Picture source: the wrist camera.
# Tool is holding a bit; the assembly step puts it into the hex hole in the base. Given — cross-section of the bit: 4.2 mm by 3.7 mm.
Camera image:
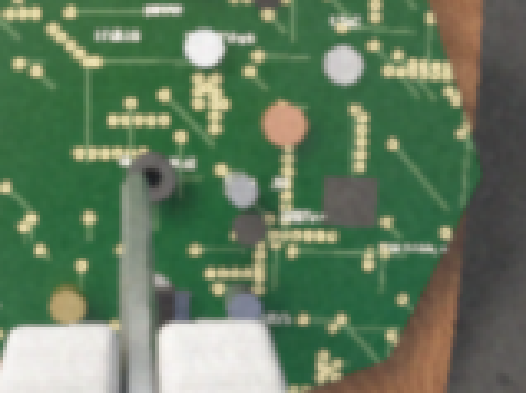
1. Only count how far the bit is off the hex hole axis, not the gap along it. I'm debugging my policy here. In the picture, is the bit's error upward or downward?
Upward
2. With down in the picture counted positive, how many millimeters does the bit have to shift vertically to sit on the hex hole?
2 mm
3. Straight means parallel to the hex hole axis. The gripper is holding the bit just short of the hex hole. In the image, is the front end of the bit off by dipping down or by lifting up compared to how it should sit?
up
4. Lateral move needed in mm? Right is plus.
3 mm
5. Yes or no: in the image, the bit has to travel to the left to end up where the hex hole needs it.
No
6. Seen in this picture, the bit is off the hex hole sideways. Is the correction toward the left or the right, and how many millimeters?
Toward the right, 3 mm
